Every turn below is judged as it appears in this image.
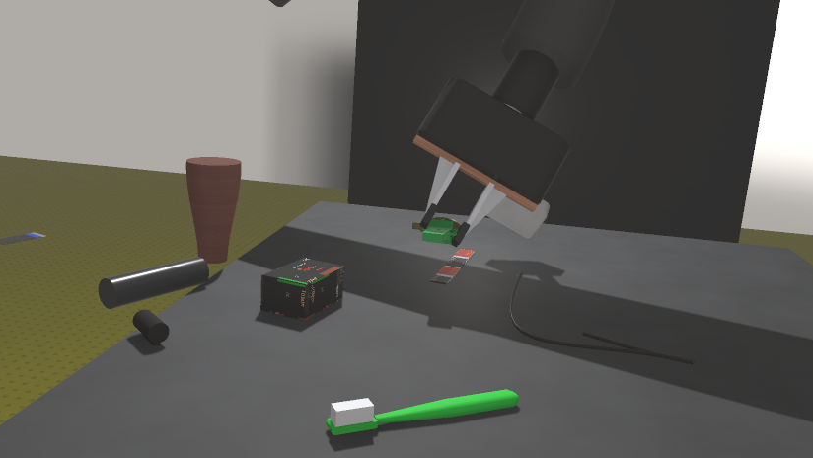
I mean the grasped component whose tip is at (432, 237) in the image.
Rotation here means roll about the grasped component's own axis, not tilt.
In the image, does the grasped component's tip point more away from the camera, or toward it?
Toward
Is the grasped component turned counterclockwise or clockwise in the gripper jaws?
Counterclockwise
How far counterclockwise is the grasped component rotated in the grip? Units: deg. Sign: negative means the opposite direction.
25
